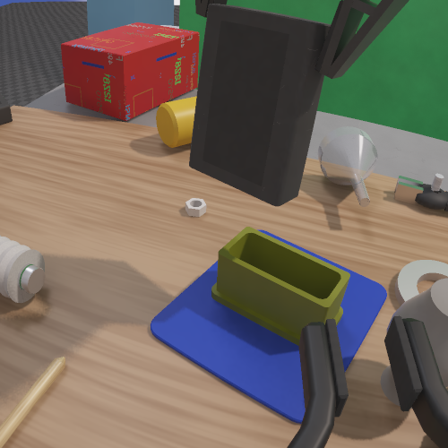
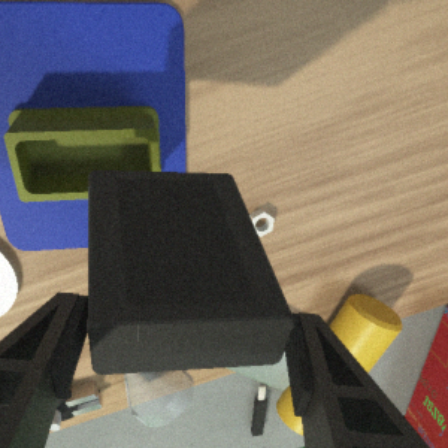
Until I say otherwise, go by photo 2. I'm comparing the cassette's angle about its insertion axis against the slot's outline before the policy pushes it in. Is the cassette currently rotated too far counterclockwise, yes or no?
No.

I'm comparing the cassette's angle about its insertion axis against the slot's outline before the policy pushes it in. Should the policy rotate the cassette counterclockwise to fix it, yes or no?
Yes.

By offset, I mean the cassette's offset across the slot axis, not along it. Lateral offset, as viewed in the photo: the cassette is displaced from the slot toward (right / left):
Right

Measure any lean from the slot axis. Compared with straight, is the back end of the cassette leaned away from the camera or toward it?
Away from the camera
